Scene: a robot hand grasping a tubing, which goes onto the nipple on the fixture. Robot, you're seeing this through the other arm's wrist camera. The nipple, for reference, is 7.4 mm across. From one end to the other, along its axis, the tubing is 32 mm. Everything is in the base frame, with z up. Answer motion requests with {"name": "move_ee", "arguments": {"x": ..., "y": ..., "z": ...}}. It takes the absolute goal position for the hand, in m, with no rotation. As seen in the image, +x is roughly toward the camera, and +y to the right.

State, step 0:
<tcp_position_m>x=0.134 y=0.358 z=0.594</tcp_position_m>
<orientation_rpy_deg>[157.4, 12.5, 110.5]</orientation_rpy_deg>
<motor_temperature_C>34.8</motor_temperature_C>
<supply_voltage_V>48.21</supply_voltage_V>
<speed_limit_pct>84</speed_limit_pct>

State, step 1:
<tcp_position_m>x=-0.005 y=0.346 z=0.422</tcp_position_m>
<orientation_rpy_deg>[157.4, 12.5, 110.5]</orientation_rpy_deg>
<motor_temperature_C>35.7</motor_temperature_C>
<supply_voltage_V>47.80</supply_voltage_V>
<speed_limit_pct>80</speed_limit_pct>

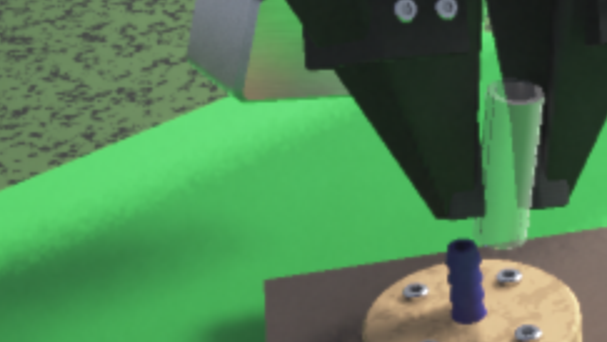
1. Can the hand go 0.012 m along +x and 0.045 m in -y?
{"name": "move_ee", "arguments": {"x": 0.007, "y": 0.301, "z": 0.422}}
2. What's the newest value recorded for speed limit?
80%
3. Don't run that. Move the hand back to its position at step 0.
{"name": "move_ee", "arguments": {"x": 0.134, "y": 0.358, "z": 0.594}}
